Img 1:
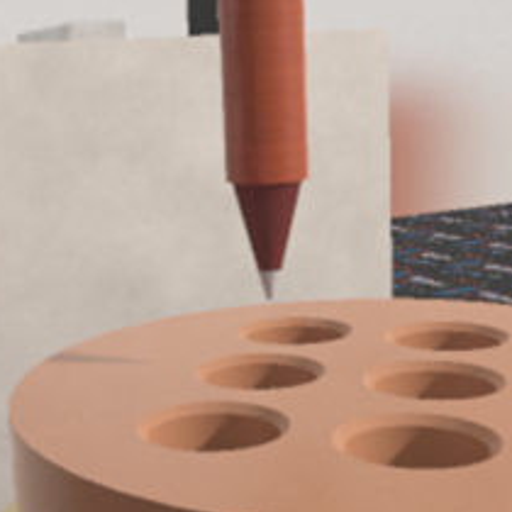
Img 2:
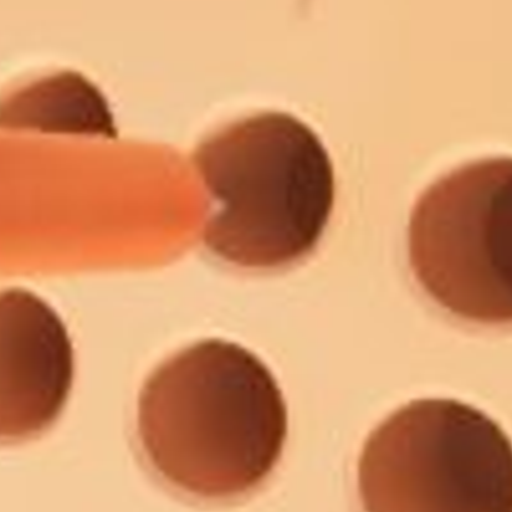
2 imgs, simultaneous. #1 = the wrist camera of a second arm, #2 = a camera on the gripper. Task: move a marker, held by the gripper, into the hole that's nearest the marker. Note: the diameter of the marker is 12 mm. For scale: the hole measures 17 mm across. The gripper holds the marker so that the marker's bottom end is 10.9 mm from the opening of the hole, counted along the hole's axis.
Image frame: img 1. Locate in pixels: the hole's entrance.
[259, 370]
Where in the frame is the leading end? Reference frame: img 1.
[270, 298]
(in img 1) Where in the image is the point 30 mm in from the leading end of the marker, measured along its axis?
[263, 93]
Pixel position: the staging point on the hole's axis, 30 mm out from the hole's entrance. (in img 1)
[252, 170]
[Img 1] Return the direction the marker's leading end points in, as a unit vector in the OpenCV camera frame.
[0.06, 0.98, 0.17]
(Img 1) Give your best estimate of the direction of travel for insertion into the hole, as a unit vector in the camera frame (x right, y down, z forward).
[0.06, 0.98, 0.17]
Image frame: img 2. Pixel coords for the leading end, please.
[216, 205]
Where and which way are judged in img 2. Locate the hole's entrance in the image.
[253, 186]
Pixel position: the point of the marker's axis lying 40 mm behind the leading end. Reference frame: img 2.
[42, 205]
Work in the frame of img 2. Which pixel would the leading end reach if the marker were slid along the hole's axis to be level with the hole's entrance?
[253, 205]
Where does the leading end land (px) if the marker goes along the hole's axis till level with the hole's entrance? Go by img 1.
[272, 370]
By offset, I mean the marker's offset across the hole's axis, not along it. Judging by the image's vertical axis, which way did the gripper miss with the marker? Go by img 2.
Down
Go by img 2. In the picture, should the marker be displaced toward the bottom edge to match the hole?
No
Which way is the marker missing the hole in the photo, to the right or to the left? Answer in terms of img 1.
It's missing it to the right.
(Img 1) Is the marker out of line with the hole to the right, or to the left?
right
